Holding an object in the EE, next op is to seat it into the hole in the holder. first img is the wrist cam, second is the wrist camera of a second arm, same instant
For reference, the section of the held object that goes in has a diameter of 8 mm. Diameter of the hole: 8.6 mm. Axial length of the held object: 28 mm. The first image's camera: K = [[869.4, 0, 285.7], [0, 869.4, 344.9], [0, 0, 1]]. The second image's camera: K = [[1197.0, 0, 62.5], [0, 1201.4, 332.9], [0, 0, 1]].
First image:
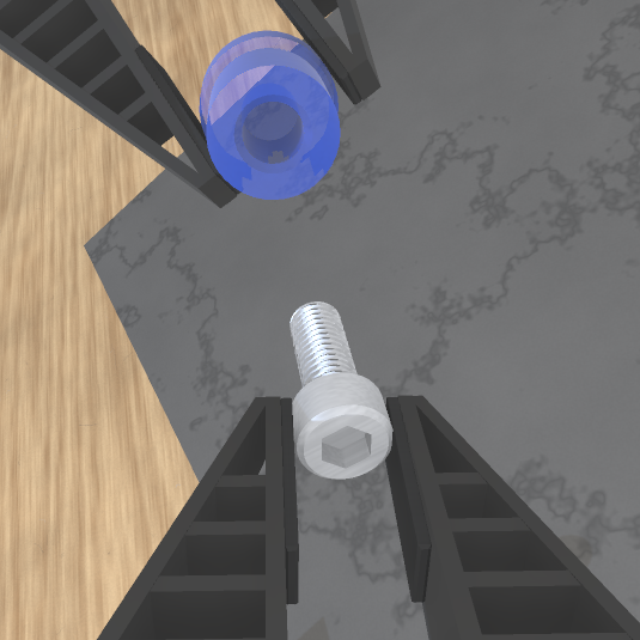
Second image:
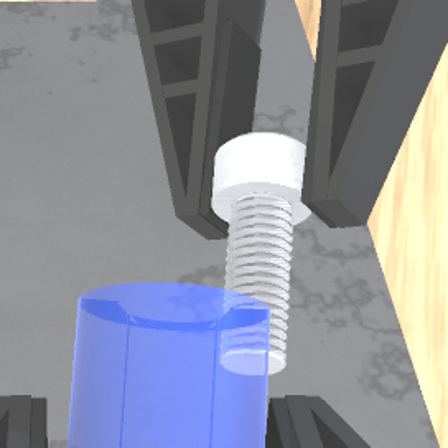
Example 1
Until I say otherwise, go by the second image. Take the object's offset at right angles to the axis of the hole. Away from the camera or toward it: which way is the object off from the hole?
away
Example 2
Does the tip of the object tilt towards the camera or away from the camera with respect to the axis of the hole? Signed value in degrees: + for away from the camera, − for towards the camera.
-9
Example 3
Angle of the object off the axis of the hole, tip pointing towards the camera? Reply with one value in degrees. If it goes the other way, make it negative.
9
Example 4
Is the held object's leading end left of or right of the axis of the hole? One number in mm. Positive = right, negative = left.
8.5
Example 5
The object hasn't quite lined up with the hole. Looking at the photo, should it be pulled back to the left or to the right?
It should be pulled back to the left.
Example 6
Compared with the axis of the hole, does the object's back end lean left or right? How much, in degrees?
right, 1°
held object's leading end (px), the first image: (314, 322)
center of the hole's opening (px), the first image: (273, 134)
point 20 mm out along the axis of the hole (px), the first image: (280, 175)
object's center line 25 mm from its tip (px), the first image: (342, 430)
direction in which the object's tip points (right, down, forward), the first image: [-0.11, -0.58, 0.81]
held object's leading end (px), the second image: (252, 364)
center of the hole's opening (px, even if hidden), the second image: (173, 308)
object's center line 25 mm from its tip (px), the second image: (263, 177)
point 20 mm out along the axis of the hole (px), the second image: (185, 113)
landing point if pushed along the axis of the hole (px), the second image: (252, 370)
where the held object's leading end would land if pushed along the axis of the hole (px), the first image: (314, 320)
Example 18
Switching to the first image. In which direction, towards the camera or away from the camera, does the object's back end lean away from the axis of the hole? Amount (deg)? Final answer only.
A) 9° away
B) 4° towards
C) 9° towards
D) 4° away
A
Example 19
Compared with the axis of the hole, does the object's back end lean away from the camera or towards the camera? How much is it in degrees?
away, 9°
